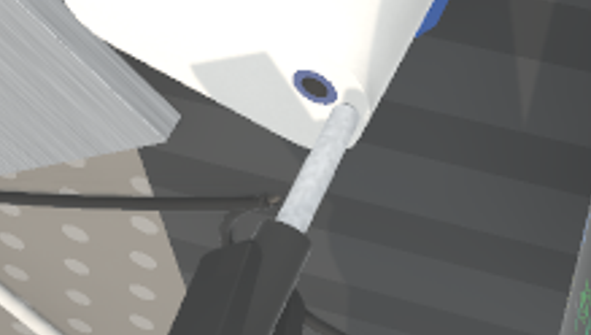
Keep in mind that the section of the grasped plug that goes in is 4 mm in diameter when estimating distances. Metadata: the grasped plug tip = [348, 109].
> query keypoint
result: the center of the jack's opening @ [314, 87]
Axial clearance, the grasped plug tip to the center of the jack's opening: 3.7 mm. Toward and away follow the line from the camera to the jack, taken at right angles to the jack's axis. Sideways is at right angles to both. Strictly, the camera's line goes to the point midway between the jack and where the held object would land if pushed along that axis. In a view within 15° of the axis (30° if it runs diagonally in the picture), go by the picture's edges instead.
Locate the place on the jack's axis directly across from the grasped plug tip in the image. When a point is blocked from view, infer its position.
[301, 108]

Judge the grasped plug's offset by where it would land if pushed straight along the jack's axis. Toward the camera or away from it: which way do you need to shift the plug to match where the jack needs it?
Away

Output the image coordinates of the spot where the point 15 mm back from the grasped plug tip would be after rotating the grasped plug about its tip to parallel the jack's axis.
[292, 209]

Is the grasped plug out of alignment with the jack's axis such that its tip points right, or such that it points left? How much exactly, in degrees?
2.9 deg left

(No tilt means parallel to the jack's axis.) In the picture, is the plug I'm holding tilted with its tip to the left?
Yes

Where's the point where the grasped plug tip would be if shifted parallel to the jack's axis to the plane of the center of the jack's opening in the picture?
[361, 87]

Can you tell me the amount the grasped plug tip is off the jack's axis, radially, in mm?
8

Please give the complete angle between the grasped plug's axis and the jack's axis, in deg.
3.4
